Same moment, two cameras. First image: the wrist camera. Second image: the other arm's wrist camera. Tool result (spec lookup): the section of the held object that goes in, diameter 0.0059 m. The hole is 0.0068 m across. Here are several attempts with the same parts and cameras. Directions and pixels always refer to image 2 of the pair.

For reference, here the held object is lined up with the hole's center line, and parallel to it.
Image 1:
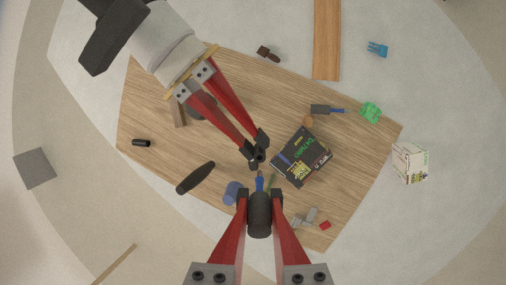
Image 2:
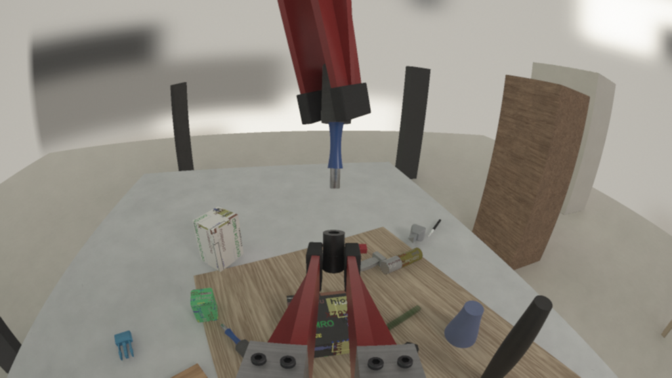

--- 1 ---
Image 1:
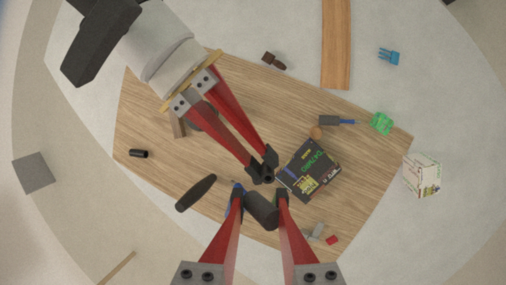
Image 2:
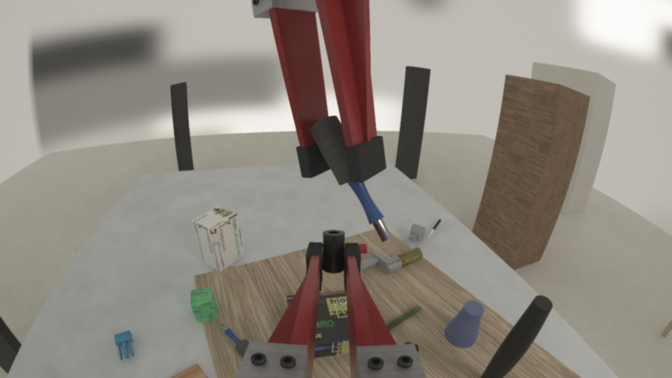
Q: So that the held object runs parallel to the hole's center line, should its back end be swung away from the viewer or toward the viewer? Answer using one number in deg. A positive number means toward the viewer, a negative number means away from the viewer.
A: 10
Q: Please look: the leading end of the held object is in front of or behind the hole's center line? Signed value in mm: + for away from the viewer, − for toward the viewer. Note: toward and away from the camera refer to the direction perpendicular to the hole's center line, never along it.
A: -17
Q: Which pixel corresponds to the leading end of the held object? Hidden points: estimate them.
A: (387, 239)
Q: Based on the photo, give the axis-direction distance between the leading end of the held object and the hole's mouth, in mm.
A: 2 mm

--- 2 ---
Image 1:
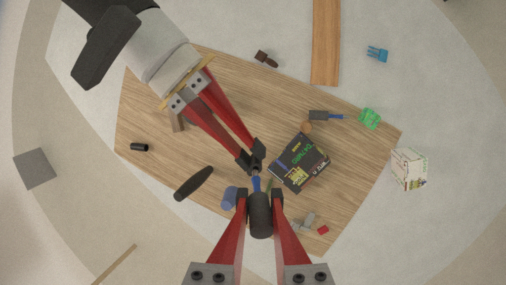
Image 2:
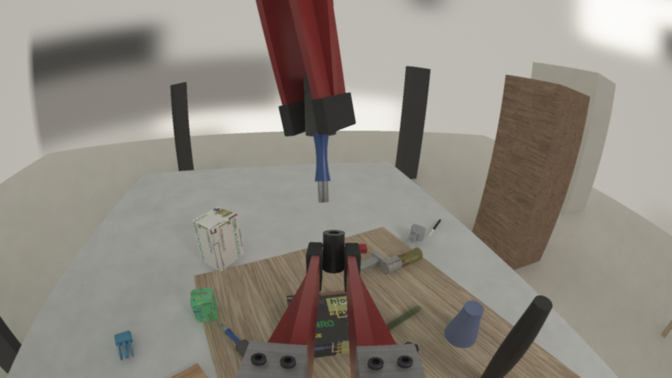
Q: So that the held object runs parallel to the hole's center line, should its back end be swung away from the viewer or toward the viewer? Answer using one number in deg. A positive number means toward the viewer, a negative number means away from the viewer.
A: 4
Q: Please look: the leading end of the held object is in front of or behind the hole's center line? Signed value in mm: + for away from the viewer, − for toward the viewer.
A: -8
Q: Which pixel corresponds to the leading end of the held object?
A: (323, 202)
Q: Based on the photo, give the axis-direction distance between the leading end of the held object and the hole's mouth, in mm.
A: 20 mm

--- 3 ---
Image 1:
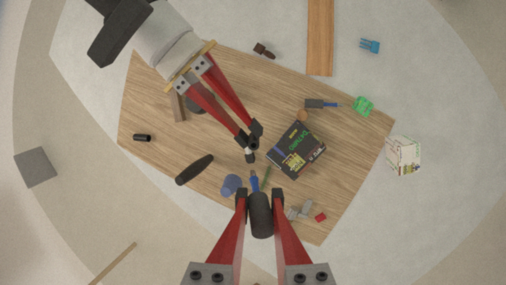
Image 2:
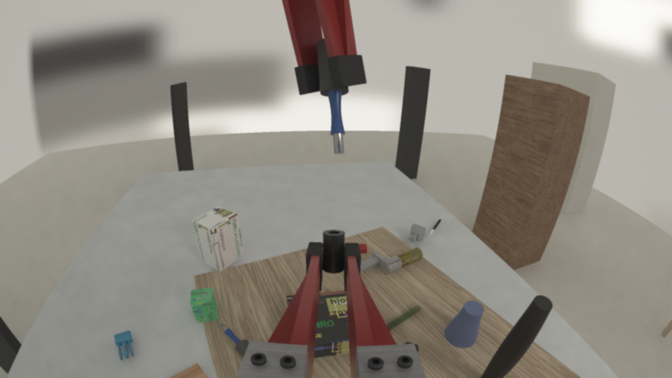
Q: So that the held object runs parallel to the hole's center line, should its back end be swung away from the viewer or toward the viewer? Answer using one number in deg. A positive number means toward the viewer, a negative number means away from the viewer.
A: 6
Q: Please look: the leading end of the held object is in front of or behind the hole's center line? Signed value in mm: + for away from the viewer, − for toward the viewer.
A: 3
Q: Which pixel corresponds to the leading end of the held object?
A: (339, 153)
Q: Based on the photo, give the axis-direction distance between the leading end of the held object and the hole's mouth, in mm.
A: 47 mm

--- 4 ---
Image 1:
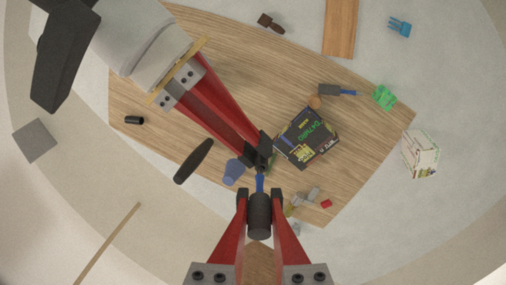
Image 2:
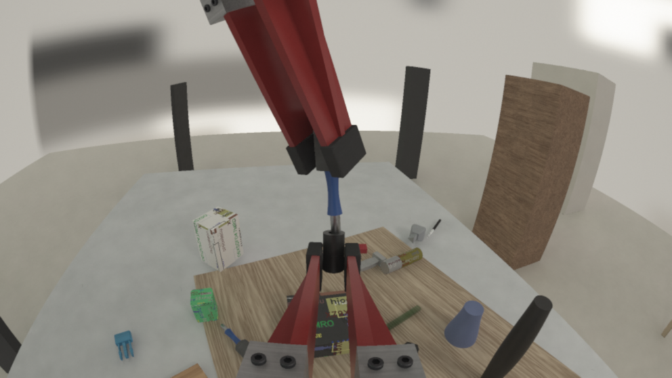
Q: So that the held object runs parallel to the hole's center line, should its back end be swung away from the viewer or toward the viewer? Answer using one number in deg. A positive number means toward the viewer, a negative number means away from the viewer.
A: -6
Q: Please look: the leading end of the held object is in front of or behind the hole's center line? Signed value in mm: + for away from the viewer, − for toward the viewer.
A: -1
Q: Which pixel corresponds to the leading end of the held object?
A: (336, 232)
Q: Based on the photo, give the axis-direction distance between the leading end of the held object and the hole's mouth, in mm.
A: 1 mm

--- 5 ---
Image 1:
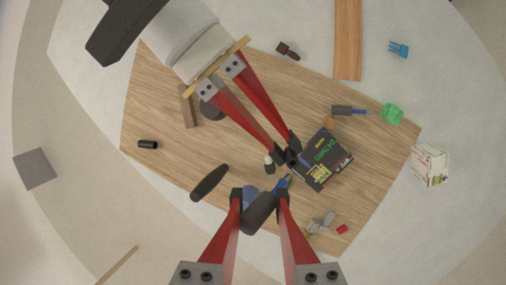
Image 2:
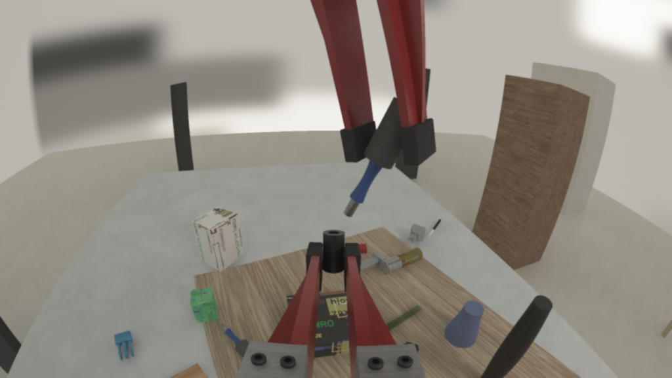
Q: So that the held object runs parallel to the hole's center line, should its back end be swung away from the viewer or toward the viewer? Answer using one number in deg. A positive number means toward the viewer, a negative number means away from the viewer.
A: -20
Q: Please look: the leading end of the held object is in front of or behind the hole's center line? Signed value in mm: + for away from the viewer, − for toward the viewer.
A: 2
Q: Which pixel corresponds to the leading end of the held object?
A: (347, 214)
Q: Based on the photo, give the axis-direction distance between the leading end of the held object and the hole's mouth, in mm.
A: 11 mm
